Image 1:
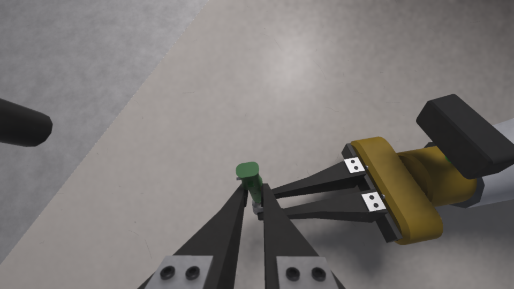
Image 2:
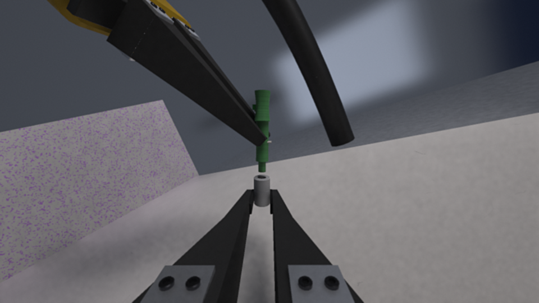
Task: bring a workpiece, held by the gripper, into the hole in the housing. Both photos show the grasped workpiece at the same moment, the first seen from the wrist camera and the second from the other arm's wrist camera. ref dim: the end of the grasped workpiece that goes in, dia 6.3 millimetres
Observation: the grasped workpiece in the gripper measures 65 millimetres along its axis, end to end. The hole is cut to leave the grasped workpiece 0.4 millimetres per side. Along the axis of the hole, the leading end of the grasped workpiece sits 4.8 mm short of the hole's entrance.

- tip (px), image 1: (258, 200)
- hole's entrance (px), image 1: (258, 201)
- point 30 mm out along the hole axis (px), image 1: (258, 190)
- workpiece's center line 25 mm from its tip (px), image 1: (255, 190)
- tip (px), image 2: (262, 171)
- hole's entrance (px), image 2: (261, 177)
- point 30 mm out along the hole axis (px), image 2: (261, 141)
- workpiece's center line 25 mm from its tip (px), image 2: (262, 141)
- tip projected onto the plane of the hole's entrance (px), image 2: (262, 177)
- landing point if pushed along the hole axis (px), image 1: (258, 201)
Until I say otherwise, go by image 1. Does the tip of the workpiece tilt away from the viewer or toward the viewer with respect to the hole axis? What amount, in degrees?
0°
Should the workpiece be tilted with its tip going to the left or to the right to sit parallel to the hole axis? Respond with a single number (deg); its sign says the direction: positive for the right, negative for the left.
-7
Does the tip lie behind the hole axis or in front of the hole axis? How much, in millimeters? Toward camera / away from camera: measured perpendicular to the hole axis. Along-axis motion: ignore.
0 mm
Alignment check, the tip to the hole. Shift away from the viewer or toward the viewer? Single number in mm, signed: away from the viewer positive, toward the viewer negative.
0
